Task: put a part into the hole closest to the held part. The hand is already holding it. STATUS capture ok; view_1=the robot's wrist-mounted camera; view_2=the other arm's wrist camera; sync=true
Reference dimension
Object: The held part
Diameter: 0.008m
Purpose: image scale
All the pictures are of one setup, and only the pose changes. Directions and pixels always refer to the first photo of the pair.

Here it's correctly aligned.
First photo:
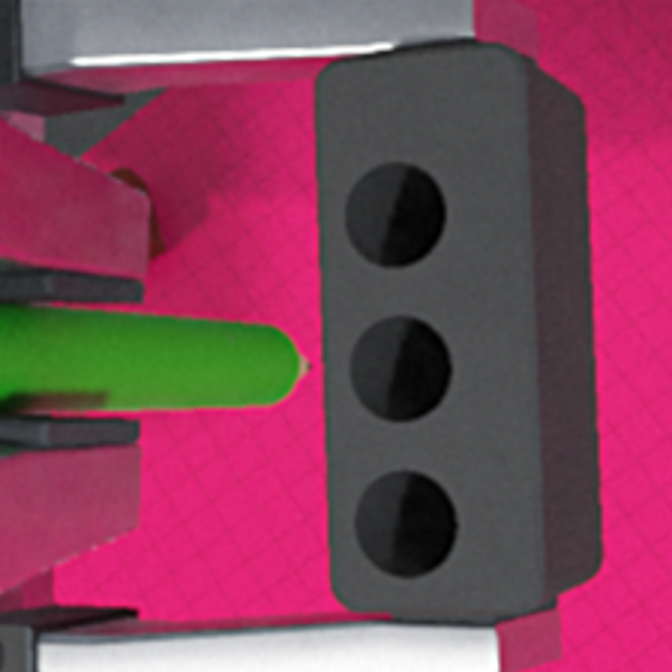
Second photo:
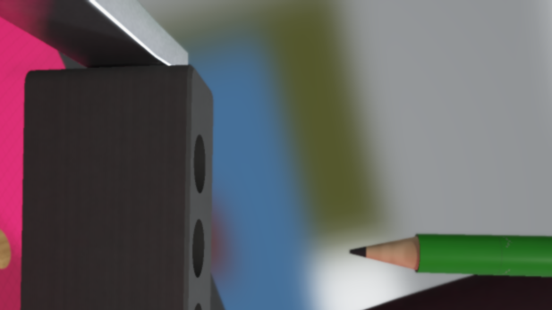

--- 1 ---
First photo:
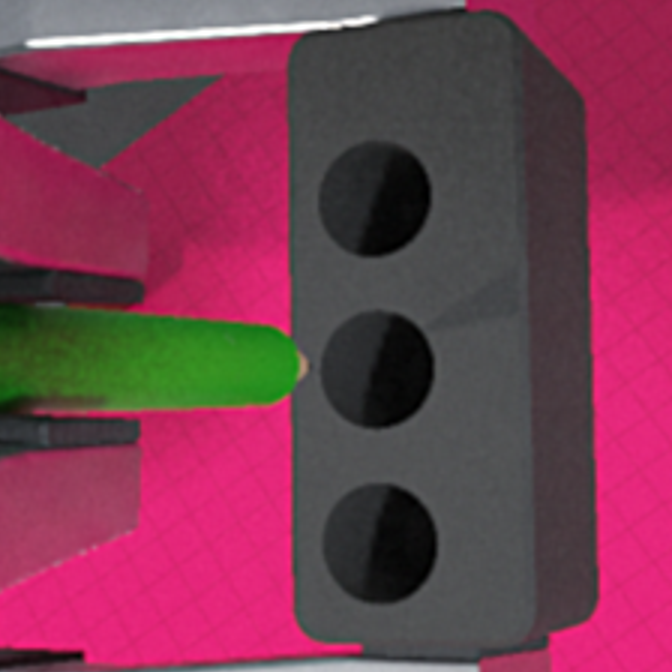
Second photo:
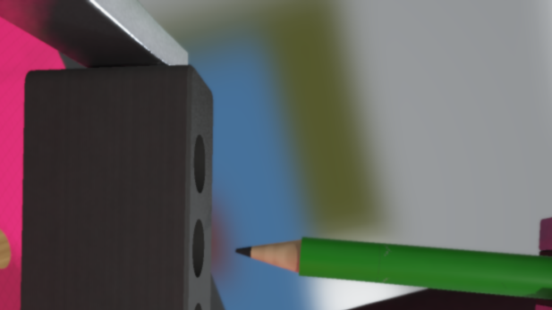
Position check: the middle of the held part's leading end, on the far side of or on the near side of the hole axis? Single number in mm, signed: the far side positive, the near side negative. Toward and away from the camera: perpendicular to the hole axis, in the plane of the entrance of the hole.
4.5

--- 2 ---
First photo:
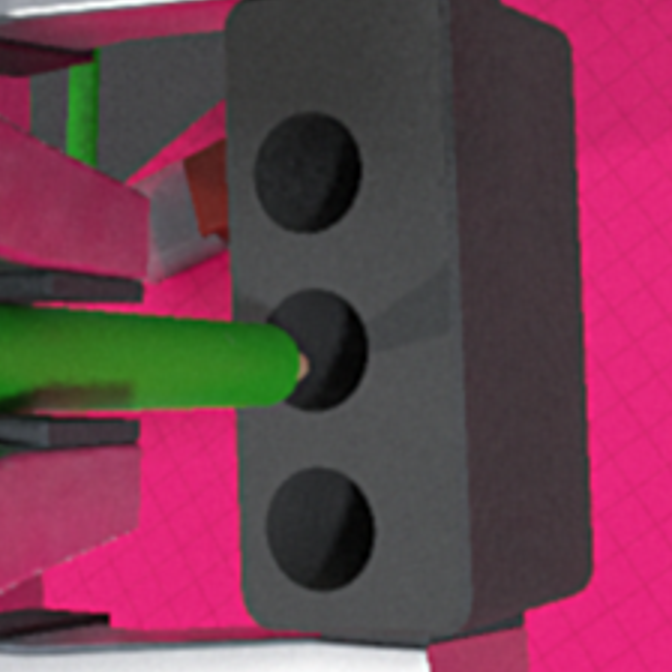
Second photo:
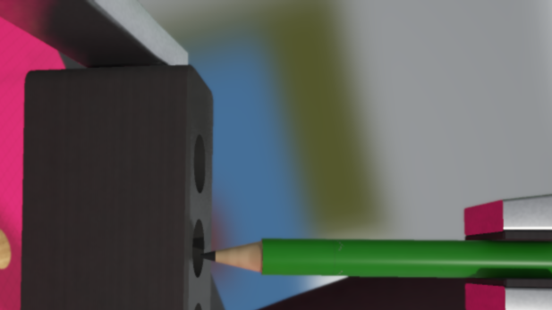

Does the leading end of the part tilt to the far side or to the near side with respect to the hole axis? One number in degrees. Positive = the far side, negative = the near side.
8

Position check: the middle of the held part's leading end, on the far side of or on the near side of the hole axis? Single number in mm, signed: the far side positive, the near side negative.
0.4

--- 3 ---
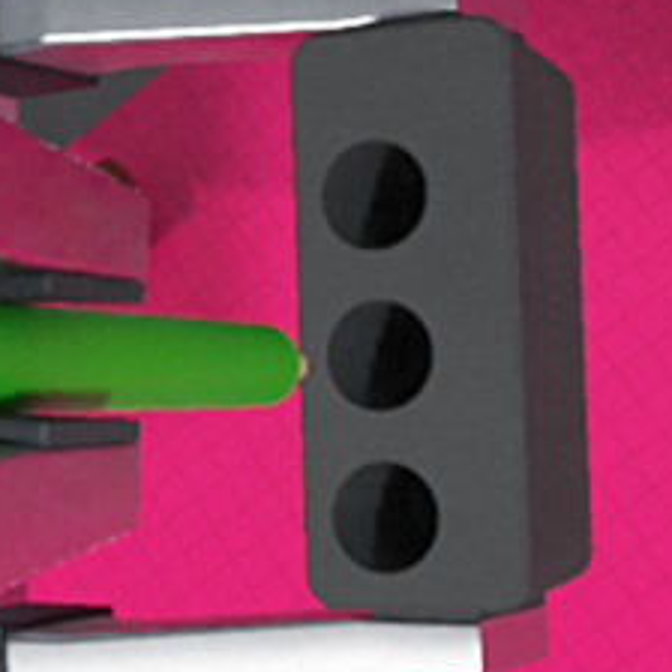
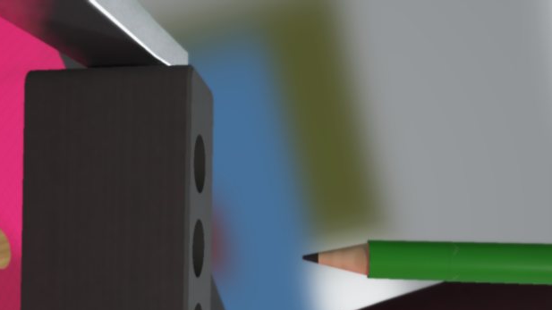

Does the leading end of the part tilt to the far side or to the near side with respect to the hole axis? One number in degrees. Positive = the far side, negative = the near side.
0

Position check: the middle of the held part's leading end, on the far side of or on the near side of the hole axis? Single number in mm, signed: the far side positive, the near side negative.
0.5
